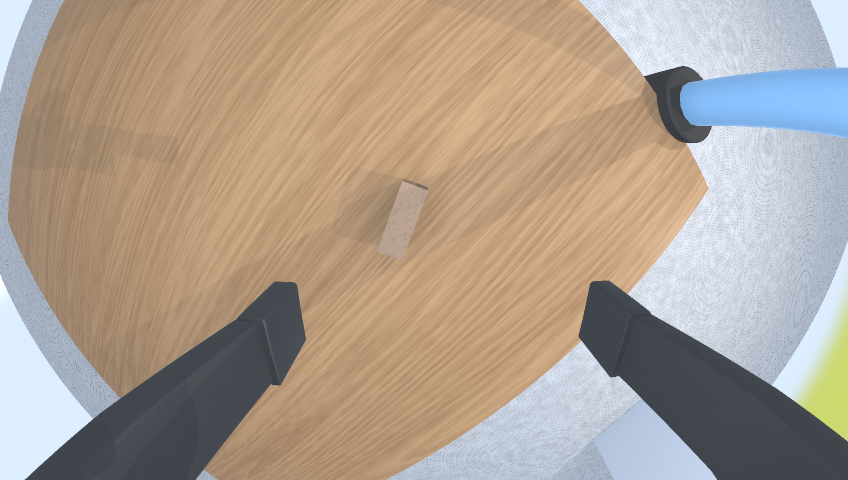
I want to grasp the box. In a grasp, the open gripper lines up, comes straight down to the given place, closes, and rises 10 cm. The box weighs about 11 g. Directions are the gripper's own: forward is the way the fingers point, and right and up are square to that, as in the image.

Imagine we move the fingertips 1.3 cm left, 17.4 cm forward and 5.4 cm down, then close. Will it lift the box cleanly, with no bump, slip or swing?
No.

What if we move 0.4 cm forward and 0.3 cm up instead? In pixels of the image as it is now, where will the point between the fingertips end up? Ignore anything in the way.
(447, 303)
